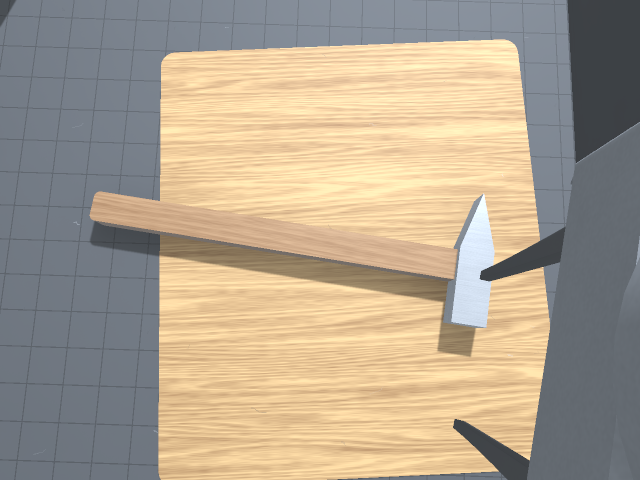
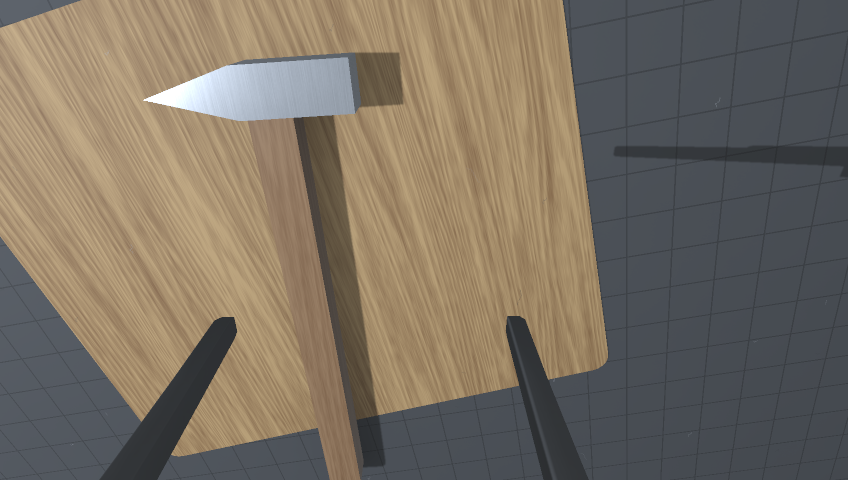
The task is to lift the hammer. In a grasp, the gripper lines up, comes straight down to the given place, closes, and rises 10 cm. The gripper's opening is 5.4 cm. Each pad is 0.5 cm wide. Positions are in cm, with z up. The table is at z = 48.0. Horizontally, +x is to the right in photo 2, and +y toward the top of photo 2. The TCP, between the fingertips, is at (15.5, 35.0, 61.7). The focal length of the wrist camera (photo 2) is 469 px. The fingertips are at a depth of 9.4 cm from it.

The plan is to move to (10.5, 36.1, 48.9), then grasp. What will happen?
It's held firmly, and lifts cleanly.
